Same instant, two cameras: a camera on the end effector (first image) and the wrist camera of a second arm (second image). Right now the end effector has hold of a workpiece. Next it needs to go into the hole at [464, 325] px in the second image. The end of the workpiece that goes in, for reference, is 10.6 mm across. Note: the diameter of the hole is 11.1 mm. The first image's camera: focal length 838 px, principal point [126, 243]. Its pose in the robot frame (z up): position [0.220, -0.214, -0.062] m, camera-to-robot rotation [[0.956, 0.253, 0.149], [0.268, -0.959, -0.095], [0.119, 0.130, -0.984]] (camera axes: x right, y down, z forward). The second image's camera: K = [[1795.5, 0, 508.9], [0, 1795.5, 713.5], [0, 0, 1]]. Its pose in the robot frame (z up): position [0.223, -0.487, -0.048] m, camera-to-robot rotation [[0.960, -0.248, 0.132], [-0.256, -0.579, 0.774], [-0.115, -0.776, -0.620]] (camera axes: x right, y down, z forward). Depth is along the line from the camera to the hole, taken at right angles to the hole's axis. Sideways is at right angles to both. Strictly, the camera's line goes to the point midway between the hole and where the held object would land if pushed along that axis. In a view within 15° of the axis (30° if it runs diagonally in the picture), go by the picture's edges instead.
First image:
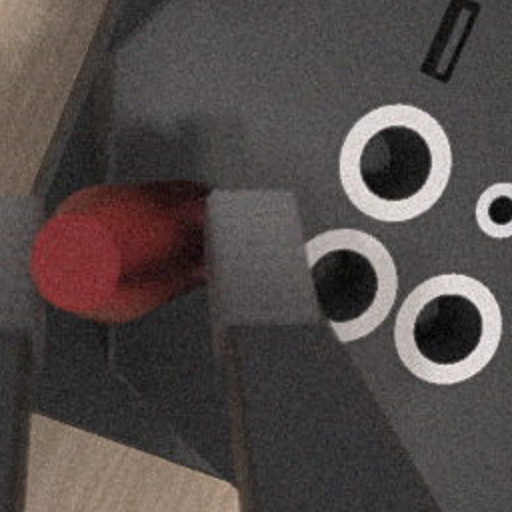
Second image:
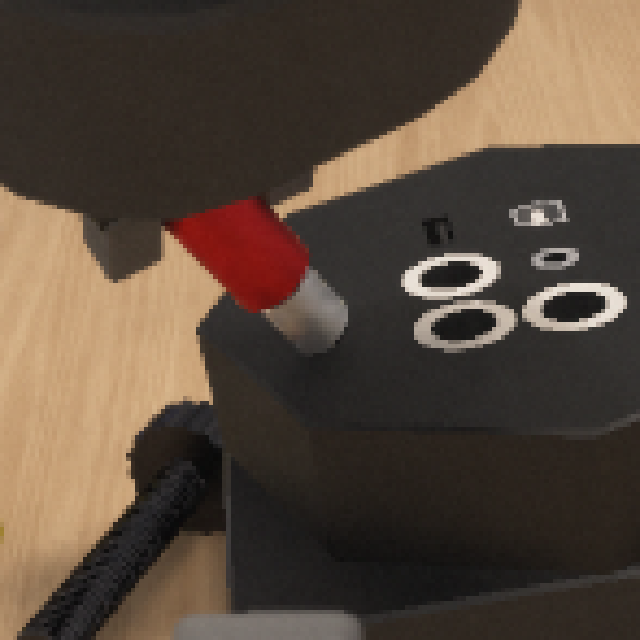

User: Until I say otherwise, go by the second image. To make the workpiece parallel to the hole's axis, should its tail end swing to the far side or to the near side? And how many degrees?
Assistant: 11° to the far side

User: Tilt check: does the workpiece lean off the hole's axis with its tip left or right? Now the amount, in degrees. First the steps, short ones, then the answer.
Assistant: Tip at [328, 334]
20 mm back along its center line: [250, 251]
If it were straight, that would be at [305, 217]
The difference has a component of 59.9 px left
At about 6.48 px/mm, that's 59.9 / 6.48 = 9.2 mm
Its tail end leans asin(9.2 / 20) = 27° that way, so its tip points right
=> 27° right

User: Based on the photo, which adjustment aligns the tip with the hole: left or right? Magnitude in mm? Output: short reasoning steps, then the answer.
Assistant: Tip at [328, 334], hole at [464, 325]
Gap along the axis ≈ 1.9 mm
Pushed straight in, it lands at [330, 345]
Its miss has a component of 134.7 px left
Scale that way ≈ 6.15 px/mm
Offset = 134.7 / 6.15 = 21.9 mm
=> 21.9 mm right
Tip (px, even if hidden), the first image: [213, 226]
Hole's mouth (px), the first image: [341, 285]
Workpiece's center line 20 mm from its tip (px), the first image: [164, 239]
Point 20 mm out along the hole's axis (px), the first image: [402, 315]
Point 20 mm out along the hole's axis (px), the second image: [447, 208]
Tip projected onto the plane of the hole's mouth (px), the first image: [210, 224]
